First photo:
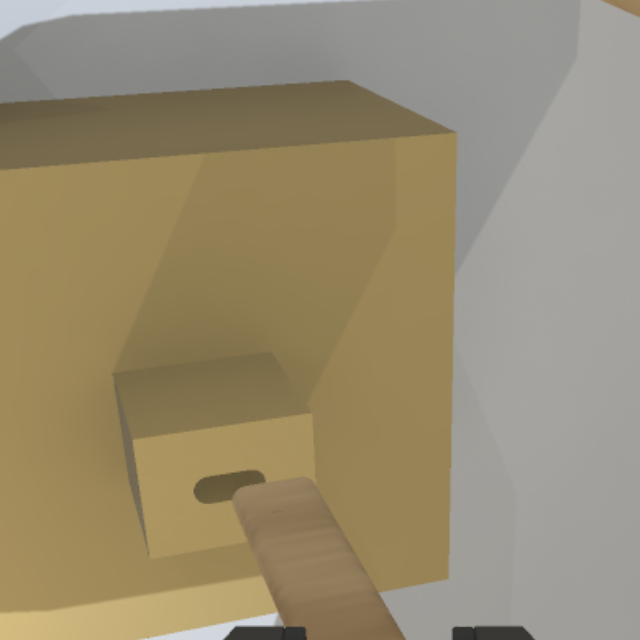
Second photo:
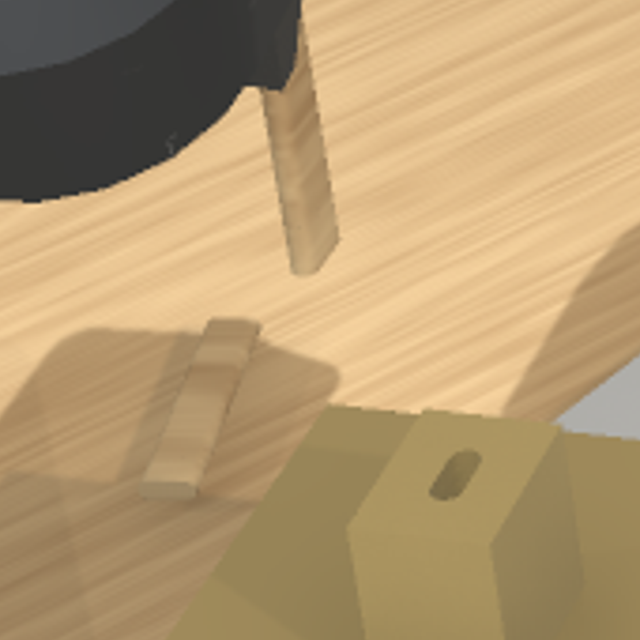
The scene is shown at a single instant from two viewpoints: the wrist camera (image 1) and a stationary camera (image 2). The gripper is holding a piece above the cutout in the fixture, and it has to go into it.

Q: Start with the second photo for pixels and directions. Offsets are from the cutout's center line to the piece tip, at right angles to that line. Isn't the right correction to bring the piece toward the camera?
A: Yes

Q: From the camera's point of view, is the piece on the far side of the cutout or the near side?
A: The far side

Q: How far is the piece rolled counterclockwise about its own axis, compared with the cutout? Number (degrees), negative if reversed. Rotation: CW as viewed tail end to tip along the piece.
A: 0

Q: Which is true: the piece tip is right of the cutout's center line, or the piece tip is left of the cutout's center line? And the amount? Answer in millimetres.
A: Left, 11 mm

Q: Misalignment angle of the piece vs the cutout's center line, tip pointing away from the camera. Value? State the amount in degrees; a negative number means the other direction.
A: 0
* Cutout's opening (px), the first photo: (230, 486)
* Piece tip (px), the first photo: (274, 495)
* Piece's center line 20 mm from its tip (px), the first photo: (327, 600)
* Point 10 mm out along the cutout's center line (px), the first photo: (246, 523)
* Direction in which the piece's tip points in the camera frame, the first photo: [-0.31, -0.48, 0.82]
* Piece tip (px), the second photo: (315, 255)
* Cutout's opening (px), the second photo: (456, 474)
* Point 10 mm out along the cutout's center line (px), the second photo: (444, 401)
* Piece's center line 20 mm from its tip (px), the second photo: (289, 100)
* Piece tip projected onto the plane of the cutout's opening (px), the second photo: (350, 461)
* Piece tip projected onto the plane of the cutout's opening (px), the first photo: (222, 392)
